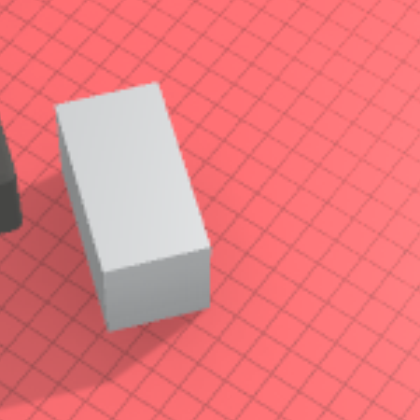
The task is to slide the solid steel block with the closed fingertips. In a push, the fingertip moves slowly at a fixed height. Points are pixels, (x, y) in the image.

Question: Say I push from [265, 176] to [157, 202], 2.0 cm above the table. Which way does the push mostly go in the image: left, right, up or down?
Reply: left

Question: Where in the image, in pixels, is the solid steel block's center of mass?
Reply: [132, 207]

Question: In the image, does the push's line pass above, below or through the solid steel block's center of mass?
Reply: Through it

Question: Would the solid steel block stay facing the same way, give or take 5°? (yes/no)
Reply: yes
